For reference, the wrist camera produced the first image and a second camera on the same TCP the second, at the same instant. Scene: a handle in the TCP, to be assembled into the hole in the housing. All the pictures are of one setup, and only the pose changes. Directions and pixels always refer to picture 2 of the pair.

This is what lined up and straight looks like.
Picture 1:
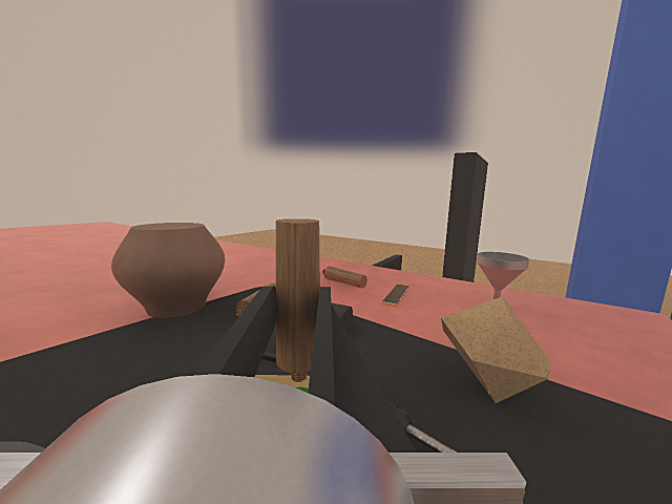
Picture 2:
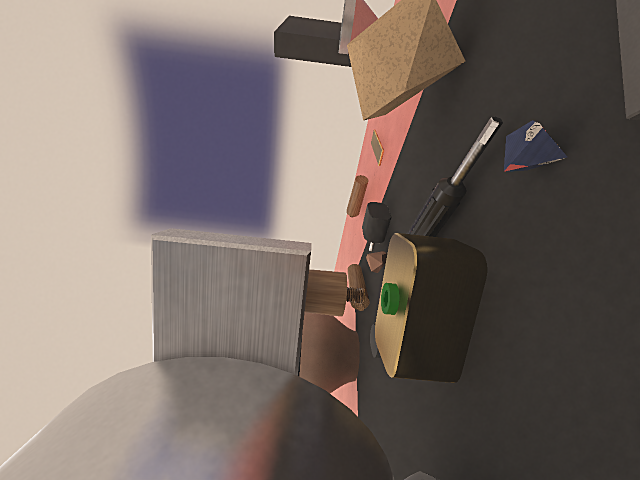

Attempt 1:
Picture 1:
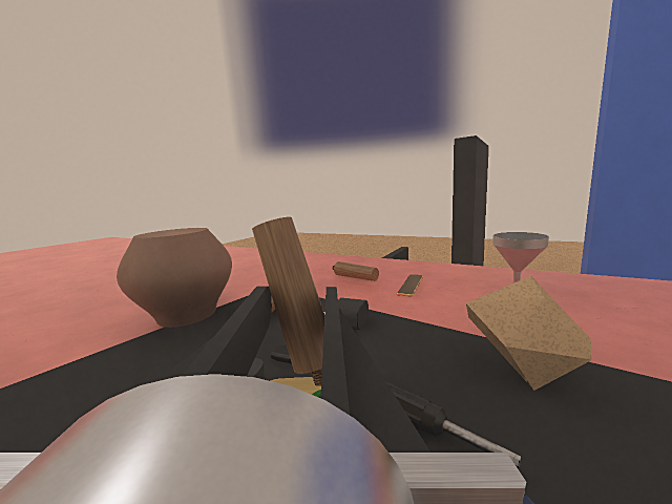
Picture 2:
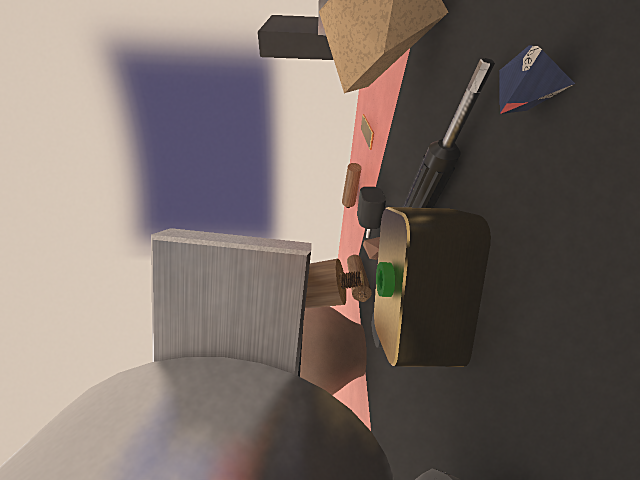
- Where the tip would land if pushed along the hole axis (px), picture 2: x=378, y=278
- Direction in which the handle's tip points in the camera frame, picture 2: [0.96, -0.17, -0.23]

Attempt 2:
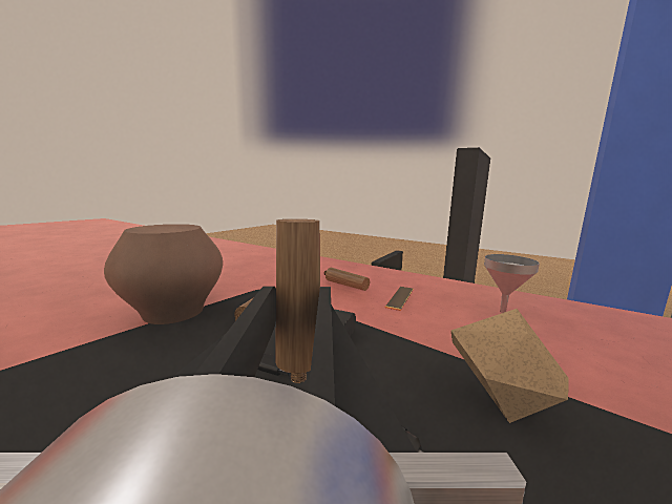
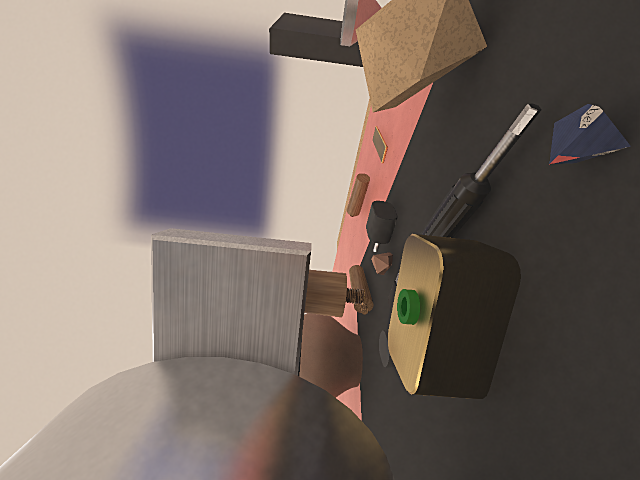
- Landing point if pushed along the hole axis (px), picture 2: x=394, y=299
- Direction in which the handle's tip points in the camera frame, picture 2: [0.99, 0.11, 0.02]

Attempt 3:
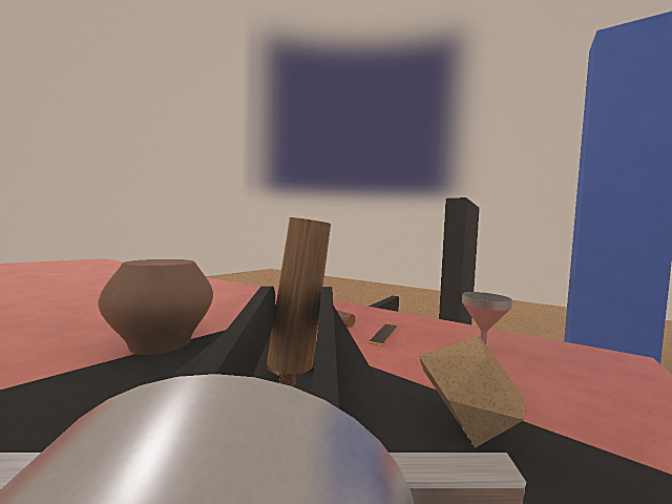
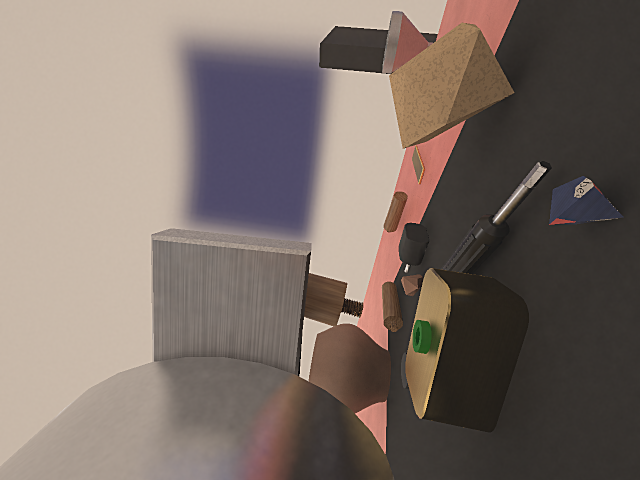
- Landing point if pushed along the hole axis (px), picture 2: x=423, y=321
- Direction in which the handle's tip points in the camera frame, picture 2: [0.96, 0.26, -0.08]
